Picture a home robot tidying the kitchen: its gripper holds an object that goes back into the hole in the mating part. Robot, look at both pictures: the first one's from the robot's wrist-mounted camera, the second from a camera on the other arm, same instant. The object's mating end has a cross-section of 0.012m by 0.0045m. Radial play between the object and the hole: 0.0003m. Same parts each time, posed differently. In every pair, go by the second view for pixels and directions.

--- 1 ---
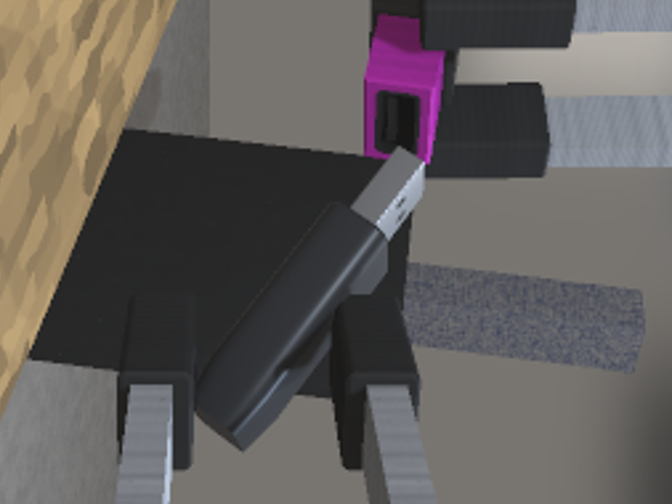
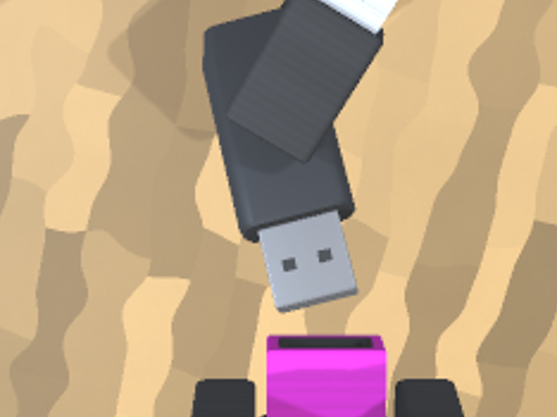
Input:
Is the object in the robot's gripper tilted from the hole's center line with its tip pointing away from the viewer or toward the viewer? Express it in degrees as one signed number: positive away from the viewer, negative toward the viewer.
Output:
-26
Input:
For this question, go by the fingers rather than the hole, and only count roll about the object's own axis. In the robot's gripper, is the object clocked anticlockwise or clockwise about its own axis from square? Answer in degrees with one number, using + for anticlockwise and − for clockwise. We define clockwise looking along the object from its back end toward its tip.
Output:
+10
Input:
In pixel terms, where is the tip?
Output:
x=317, y=301
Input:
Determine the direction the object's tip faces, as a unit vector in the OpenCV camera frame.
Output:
[0.23, 0.93, -0.27]
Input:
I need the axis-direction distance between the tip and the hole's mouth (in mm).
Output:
7 mm

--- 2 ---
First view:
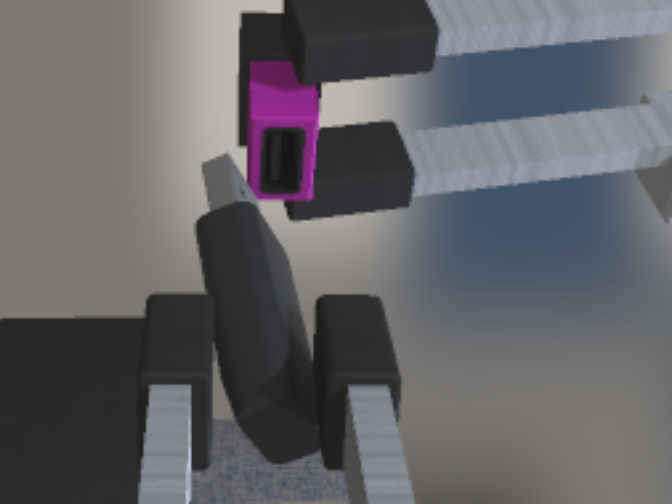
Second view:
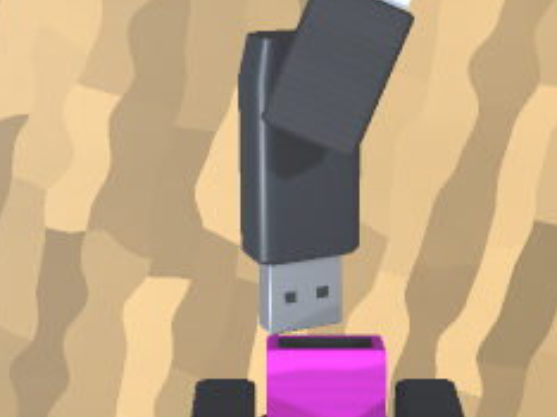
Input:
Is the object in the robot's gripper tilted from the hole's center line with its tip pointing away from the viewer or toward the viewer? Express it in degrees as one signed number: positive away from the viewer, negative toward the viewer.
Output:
+9
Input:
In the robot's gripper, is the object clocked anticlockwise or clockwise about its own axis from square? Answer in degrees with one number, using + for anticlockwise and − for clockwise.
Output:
+24
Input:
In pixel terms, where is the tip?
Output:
x=300, y=324
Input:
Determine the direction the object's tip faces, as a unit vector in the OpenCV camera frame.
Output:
[0.00, 0.95, 0.32]
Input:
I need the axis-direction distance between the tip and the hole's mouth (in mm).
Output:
1 mm

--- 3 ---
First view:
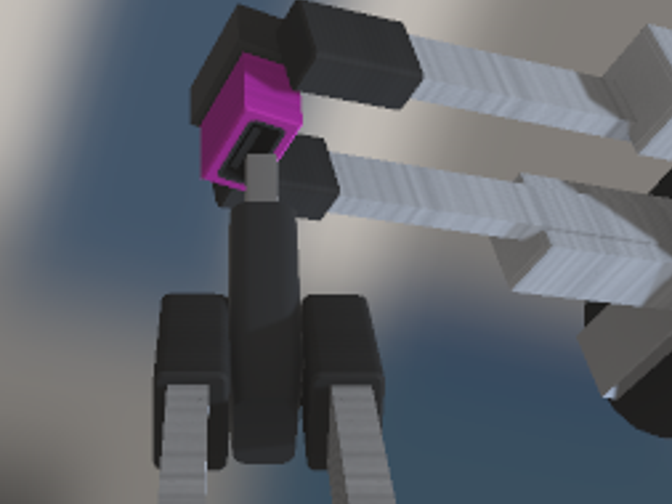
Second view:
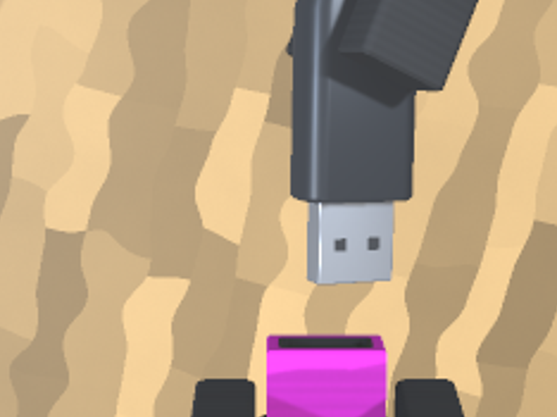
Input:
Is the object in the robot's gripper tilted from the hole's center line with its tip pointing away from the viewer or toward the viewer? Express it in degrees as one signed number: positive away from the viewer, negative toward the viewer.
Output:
-1
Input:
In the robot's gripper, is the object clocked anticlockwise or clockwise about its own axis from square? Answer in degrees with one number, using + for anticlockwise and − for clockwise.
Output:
0
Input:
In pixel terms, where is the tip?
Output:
x=349, y=280
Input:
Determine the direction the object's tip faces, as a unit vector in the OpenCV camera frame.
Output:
[-0.02, 0.99, 0.15]
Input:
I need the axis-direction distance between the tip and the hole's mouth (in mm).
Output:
9 mm

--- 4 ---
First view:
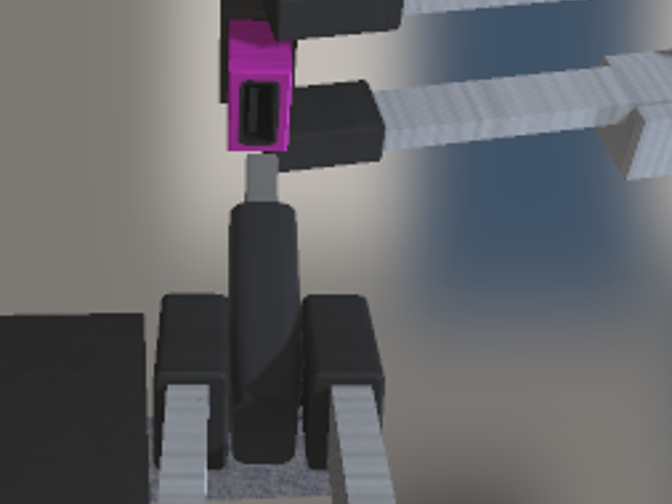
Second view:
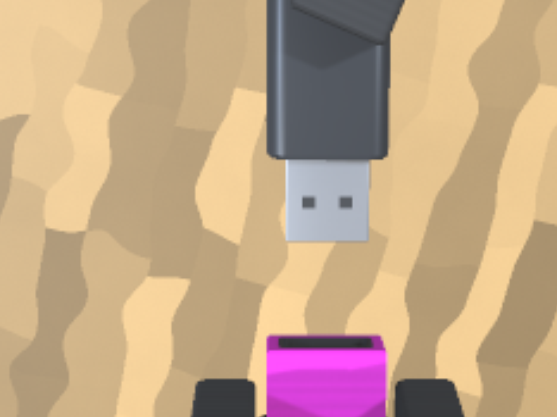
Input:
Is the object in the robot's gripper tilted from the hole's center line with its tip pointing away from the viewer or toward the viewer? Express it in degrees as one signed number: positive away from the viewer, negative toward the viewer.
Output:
0
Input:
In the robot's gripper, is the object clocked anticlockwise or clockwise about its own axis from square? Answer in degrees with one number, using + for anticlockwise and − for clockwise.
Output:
0
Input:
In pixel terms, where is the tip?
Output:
x=326, y=239
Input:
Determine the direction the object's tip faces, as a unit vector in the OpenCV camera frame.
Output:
[-0.01, 0.98, 0.18]
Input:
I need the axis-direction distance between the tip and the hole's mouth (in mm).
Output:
15 mm
